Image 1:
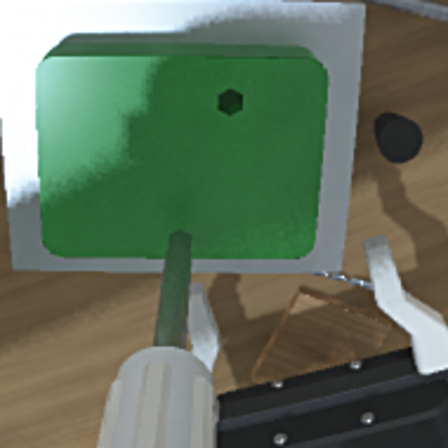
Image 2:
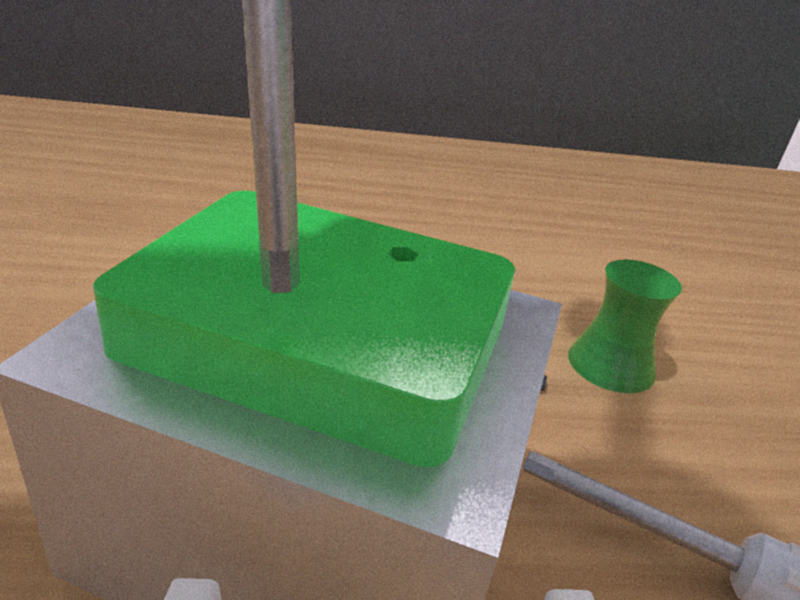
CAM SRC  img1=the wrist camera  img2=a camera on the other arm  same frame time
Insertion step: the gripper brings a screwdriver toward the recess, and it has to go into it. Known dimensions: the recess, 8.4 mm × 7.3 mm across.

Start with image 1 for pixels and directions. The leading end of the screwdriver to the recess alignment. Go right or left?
right
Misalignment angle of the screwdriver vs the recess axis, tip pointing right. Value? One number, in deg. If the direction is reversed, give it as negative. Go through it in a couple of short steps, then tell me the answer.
Tip at (180, 239)
50 mm back along its center line: (170, 331)
If it were straight, that would be at (183, 331)
The difference has a component of 12.7 px left
At about 4.24 px/mm, that's 12.7 / 4.24 = 3.0 mm
Its back end leans asin(3.0 / 50) = 3° that way, so its tip points right
So: 3
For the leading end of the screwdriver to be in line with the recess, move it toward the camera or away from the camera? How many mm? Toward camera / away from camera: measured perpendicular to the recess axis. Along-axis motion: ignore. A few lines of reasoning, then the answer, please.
Image 1: tip at (180, 239), recess at (230, 102)
Image 2: tip at (281, 285), recess at (403, 254)
Let g be the gap along the axis, d the offset away from image 1's camera, and s the offset to the right in image 1
s ≈ -19.4 mm
In image 1 it looks 34.5 mm out along the axis: 0.27 g + 0.95 d + 0.15 s = 34.5
In image 2 it looks -9.7 mm out along the axis: 0.88 g - 0.48 d - 0.06 s = -9.7
Solving: g = 7.9 mm, d = 37.1 mm
So: toward, 37.1 mm
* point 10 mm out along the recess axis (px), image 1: (233, 111)
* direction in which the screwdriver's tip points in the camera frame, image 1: [0.06, -0.37, 0.93]
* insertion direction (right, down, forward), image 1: [0.00, -0.37, 0.93]
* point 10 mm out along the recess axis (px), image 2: (407, 219)
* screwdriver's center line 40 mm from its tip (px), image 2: (270, 86)
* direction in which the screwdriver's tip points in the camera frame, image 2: [-0.05, 0.85, 0.53]
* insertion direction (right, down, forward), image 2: [-0.11, 0.84, 0.54]
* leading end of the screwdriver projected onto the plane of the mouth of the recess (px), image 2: (280, 317)
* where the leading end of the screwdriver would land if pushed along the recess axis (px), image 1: (180, 228)
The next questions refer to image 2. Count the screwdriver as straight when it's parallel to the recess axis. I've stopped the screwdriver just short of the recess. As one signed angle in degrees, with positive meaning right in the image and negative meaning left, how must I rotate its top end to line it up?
3°
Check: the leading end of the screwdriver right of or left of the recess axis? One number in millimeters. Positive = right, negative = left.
-27.0
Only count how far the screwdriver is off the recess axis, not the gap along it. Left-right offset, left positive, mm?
27.0 mm
